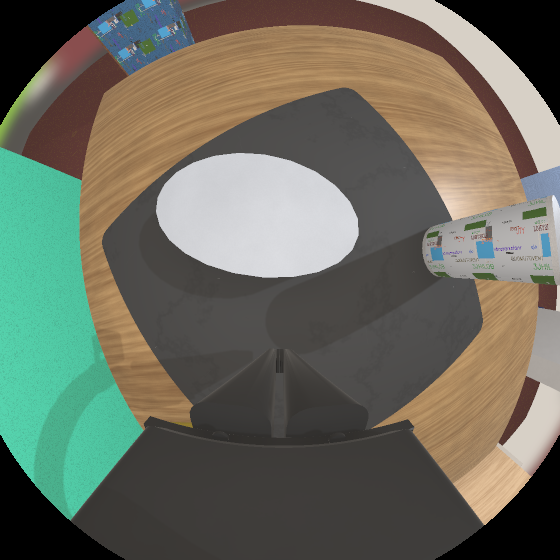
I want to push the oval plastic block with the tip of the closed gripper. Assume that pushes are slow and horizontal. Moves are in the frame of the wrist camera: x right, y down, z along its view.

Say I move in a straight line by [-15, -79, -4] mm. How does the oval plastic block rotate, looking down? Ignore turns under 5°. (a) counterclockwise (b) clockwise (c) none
c
